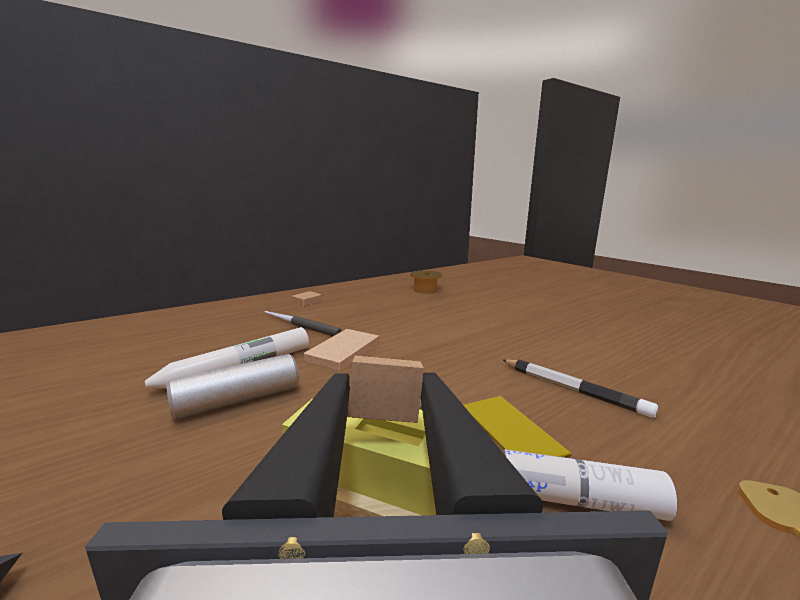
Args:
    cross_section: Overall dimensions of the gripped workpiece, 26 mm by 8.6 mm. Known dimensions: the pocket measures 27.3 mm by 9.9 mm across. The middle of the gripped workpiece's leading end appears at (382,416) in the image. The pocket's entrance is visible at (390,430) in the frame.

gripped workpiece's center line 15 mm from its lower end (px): (386,377)
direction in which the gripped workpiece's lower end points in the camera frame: [-0.10, 0.99, 0.08]
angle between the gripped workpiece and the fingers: 102°
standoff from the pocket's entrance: 10.2 mm
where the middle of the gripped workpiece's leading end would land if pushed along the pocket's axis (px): (382,439)
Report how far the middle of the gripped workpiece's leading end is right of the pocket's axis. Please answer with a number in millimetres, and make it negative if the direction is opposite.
-3.2
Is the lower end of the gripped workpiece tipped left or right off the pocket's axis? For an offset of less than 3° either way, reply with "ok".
left
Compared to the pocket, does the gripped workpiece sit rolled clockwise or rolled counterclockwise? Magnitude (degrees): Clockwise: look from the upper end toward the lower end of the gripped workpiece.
24° counterclockwise
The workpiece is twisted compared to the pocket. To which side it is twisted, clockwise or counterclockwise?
Counterclockwise
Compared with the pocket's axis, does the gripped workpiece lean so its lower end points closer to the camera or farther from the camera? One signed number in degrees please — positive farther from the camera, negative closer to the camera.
-13
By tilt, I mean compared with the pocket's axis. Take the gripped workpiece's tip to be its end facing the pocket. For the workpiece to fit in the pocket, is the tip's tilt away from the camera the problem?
No
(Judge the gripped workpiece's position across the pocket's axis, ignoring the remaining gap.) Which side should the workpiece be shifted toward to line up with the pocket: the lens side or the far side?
the far side
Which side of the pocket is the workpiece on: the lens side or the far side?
the lens side
